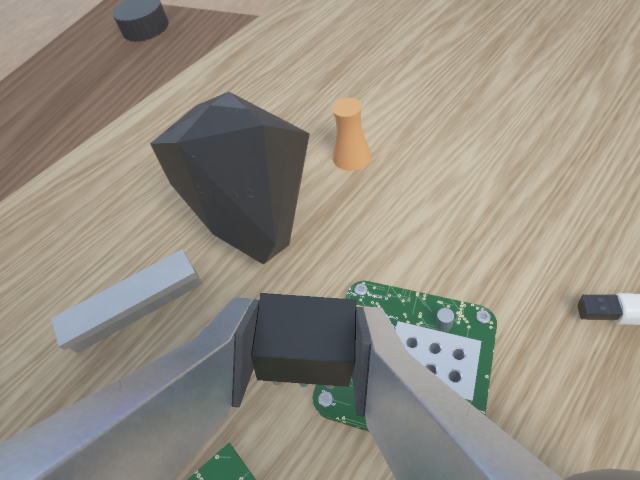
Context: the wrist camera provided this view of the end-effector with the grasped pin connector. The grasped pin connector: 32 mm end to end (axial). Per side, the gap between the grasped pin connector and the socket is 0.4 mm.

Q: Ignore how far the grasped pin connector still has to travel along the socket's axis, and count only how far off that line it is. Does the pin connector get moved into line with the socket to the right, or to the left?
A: right

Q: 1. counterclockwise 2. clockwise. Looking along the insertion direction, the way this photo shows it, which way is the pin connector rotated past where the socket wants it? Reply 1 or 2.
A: 1

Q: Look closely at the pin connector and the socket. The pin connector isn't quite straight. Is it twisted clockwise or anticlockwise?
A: anticlockwise

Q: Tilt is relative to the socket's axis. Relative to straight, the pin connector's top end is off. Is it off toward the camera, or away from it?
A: toward

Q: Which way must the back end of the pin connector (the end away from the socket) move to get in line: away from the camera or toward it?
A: Away from the camera

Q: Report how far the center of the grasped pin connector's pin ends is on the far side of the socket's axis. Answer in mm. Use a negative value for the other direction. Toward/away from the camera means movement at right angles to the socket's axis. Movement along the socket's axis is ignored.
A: -7.6

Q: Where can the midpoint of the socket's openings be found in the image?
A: (432, 358)

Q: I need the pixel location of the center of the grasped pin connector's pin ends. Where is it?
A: (304, 369)

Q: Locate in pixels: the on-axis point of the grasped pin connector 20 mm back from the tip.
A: (305, 344)

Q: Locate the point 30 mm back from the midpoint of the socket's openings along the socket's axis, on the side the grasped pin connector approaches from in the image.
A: (439, 318)

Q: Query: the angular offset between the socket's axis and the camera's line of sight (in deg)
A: 23

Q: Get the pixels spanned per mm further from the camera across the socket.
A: 2.8

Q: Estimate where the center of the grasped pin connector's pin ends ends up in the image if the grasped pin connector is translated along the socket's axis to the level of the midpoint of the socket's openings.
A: (313, 390)

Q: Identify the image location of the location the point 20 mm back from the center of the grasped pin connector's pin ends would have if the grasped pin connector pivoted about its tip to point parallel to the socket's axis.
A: (293, 341)

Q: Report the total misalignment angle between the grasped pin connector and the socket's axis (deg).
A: 10
